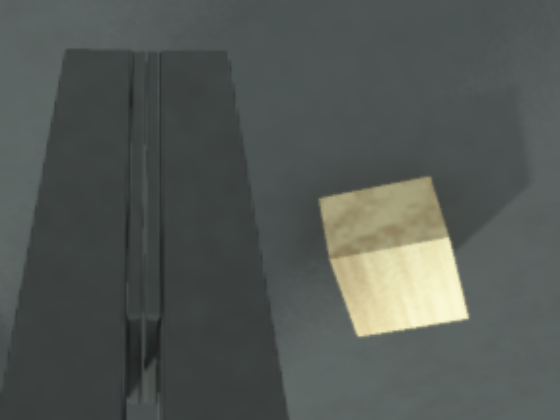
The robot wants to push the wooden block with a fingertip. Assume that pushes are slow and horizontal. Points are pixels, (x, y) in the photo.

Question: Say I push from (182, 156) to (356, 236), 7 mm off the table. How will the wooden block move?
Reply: It slides along with almost no turn.
